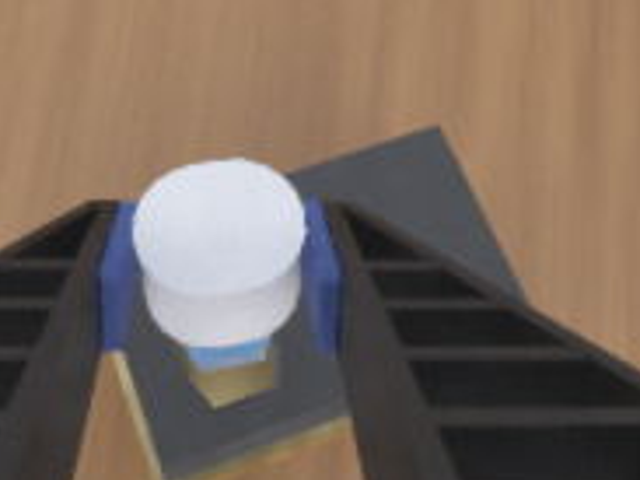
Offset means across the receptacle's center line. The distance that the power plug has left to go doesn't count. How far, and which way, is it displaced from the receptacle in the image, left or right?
1 mm left
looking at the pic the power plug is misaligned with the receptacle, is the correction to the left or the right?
to the right
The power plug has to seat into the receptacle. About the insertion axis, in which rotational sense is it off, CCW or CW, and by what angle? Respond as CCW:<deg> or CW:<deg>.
CW:10
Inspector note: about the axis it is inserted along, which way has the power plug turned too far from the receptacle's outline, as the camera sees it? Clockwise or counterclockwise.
clockwise
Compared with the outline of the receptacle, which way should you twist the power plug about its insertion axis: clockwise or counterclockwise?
Twist it counterclockwise.
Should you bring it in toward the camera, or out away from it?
In toward the camera
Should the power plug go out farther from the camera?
No
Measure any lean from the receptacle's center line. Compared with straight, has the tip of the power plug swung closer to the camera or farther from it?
closer
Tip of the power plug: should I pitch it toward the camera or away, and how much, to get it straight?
Away, 3°
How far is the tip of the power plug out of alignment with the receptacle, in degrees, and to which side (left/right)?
2 degrees, right
